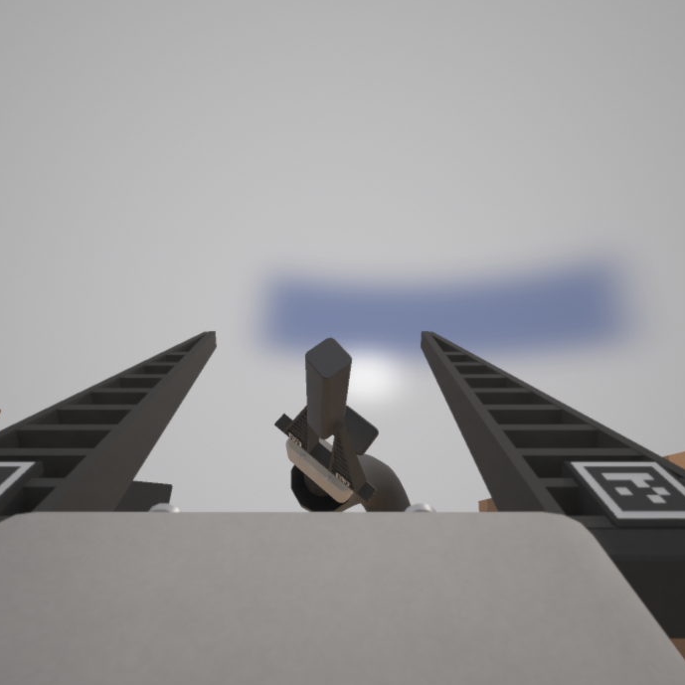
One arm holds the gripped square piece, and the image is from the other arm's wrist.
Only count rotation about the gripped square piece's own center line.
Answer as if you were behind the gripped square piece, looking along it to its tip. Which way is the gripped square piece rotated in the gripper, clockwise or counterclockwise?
Counterclockwise
